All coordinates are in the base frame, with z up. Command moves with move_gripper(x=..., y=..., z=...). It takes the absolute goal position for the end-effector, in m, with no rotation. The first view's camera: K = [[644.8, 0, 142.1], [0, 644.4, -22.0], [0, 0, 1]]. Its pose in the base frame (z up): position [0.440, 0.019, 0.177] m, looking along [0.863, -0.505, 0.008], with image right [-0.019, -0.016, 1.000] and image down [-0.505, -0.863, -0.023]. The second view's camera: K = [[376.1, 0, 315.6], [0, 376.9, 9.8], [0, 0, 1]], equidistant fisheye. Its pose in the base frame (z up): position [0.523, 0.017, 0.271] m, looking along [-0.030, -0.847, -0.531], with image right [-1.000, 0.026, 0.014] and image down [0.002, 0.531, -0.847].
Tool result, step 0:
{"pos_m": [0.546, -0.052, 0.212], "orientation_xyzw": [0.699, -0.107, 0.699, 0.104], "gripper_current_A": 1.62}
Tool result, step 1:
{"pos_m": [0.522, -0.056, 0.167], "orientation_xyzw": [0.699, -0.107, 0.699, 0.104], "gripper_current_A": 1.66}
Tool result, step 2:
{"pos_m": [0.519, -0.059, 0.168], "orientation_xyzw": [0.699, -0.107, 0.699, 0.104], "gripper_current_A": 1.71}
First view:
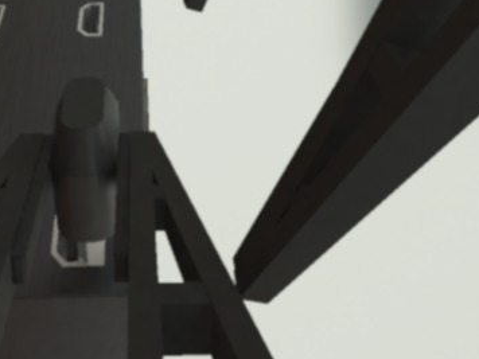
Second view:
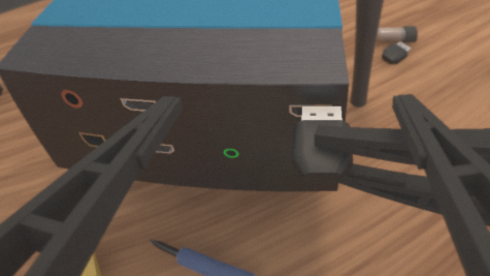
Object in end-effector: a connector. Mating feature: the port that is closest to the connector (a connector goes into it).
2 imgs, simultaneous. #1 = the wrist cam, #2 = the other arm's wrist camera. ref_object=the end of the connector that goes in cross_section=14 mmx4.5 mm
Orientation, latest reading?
[0.699, -0.107, 0.699, 0.104]

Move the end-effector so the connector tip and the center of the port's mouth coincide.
move_gripper(x=0.523, y=-0.063, z=0.164)

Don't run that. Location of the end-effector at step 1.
[0.522, -0.056, 0.167]

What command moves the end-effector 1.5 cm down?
move_gripper(x=0.519, y=-0.059, z=0.153)
